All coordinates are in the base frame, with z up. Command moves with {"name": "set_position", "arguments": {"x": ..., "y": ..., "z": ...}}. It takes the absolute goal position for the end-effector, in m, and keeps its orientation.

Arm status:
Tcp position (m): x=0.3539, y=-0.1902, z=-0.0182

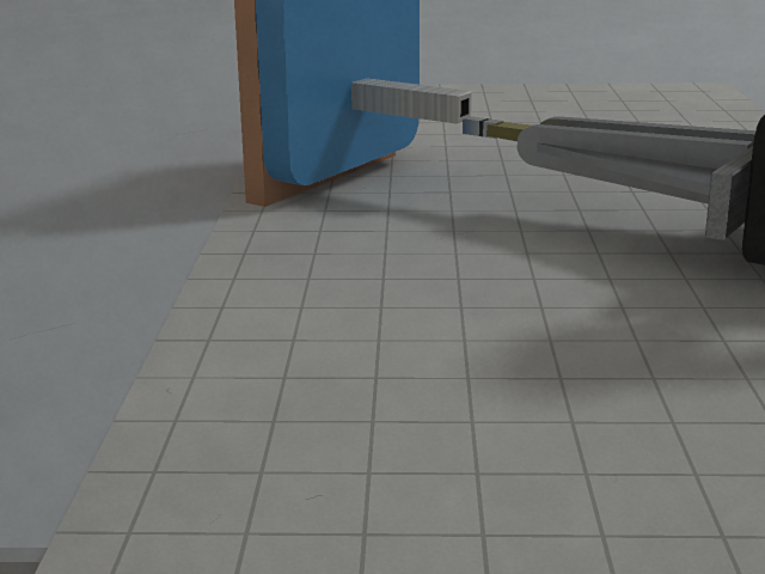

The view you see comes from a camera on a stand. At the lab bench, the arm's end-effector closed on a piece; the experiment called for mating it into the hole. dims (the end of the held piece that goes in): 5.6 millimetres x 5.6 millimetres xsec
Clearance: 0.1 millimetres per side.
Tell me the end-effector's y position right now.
-0.1902
